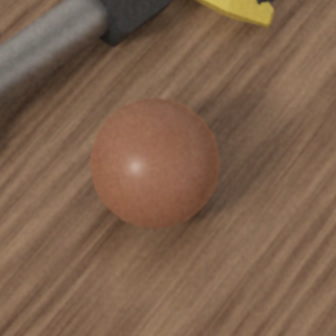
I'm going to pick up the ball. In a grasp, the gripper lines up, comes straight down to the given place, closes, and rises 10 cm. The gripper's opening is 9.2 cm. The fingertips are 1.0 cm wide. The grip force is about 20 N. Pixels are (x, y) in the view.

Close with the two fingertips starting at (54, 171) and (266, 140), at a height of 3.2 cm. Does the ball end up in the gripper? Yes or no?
Yes
